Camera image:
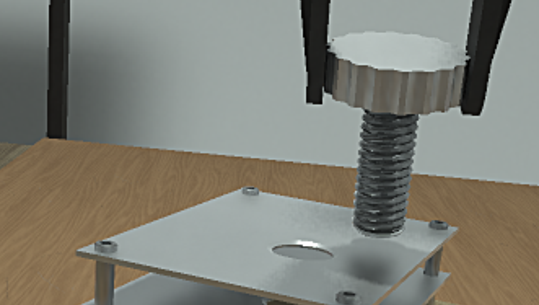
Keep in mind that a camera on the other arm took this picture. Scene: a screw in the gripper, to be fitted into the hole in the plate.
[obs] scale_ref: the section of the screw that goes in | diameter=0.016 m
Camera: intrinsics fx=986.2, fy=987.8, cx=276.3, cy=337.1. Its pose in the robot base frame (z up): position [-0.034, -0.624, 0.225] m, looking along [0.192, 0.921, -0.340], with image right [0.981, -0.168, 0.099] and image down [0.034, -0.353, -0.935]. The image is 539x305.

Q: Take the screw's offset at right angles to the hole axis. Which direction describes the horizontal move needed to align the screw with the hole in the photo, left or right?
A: Left
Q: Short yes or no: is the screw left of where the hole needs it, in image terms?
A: No
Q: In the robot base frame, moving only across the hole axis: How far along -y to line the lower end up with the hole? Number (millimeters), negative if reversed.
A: 12.4
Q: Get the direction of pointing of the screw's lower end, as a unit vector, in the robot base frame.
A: [0.08, 0.19, -0.98]
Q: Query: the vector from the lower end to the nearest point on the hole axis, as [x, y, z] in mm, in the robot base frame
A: [-24.5, -12.4, 0.0]
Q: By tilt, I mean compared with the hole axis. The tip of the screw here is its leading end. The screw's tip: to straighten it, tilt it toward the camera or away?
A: Toward, by 11.7°.
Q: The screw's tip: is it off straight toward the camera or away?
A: Away, by 11.7°.
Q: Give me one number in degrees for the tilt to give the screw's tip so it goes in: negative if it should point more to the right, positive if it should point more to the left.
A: +1.6°
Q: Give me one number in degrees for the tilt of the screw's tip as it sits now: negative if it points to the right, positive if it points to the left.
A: -1.6°
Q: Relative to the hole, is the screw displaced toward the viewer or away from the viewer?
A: Away from the viewer
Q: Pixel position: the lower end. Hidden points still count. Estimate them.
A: (377, 227)
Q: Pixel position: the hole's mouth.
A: (302, 250)
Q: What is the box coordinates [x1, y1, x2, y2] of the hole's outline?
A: [271, 241, 333, 258]
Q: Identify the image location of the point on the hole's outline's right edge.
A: (333, 253)
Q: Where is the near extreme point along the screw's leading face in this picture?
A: (377, 237)
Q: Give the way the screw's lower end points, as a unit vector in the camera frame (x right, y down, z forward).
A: [-0.05, 0.85, 0.52]
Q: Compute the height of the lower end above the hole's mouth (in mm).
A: 4.7
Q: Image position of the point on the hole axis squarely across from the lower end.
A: (304, 233)
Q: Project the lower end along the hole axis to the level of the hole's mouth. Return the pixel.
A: (375, 242)
